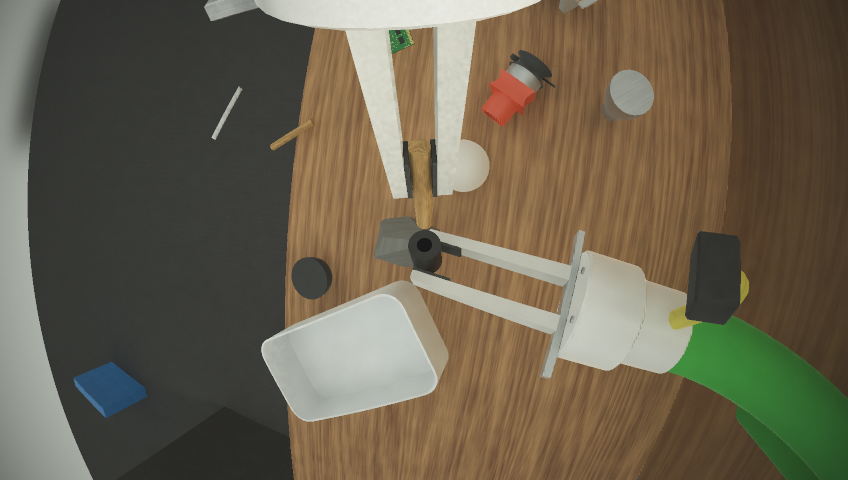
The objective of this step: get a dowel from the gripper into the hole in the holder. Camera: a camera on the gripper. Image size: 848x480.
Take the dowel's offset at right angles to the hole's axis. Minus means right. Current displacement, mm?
-2.5 mm

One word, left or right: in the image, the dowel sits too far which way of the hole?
right

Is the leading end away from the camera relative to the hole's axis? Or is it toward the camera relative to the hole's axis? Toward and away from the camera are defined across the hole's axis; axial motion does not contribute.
Away

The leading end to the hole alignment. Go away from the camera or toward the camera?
Toward

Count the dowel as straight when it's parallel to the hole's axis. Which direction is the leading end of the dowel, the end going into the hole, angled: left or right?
left
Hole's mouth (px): (424, 244)
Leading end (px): (424, 221)
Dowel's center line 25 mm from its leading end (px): (423, 200)
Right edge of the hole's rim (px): (432, 243)
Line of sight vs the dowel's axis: 27°
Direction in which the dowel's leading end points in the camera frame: [0.03, 0.41, 0.91]
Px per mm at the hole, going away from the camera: 1.4
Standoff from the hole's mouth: 27.6 mm
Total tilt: 2°
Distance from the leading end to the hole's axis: 3.7 mm
